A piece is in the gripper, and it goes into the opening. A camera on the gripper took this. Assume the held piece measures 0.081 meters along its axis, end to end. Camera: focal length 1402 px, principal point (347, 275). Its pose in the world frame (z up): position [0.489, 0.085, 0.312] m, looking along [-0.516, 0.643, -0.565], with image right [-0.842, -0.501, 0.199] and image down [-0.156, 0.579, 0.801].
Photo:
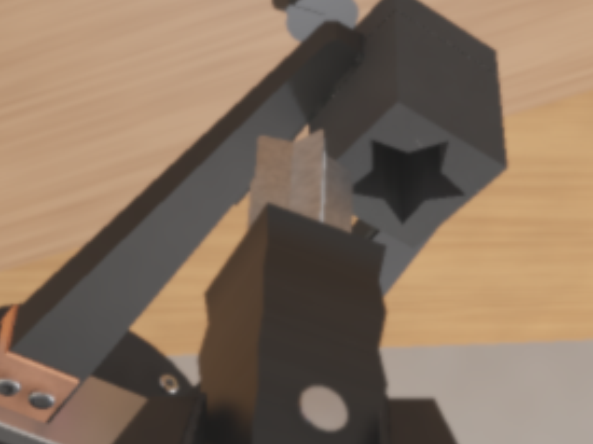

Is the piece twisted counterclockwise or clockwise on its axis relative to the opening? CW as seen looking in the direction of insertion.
counterclockwise

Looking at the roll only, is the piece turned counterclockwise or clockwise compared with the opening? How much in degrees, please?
counterclockwise, 10 deg

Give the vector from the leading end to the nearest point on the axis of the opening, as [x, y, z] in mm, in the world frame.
[-19.5, -0.9, 4.8]

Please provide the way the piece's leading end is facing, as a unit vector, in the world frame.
[-0.23, -0.02, -0.97]

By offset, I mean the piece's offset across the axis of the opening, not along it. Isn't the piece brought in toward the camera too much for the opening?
Yes

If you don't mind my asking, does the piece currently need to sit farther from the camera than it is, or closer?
farther

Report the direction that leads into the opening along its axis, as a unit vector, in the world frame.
[-0.24, 0.00, -0.97]

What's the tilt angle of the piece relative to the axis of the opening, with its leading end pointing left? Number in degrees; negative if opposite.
0

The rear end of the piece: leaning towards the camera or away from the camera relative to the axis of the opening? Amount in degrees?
away, 1 deg

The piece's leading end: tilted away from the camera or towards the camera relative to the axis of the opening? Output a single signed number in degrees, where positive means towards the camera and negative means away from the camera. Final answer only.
+1

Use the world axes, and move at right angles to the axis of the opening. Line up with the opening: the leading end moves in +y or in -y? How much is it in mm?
-y, 0.9 mm
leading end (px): (298, 162)
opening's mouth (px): (406, 179)
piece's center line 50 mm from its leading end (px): (286, 415)
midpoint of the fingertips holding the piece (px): (293, 415)
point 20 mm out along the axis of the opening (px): (408, 265)
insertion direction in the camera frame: [0.01, -0.74, 0.67]
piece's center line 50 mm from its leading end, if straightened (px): (286, 410)
